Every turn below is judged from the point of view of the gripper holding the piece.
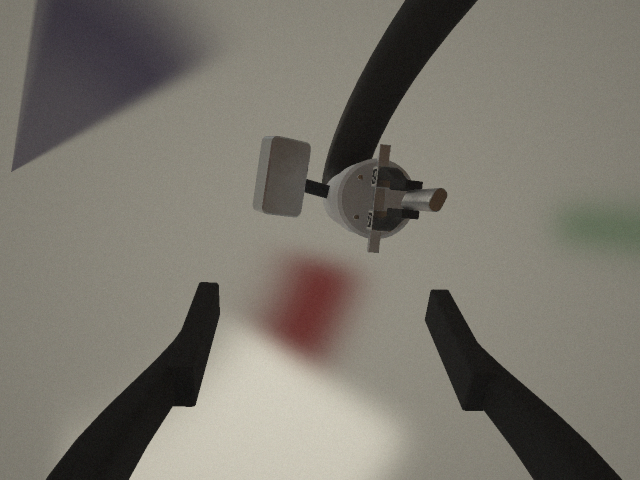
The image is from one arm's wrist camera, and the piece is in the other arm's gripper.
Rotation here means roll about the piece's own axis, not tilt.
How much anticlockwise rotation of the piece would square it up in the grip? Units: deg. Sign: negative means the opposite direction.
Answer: -21
